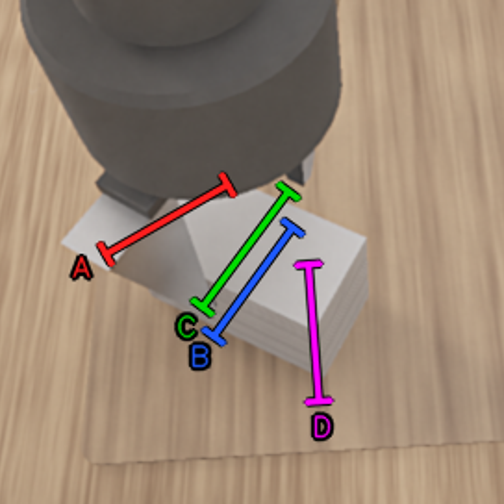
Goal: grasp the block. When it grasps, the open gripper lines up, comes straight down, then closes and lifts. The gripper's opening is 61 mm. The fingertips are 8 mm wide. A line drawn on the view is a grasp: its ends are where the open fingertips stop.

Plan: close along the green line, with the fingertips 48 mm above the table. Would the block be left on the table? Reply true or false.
false
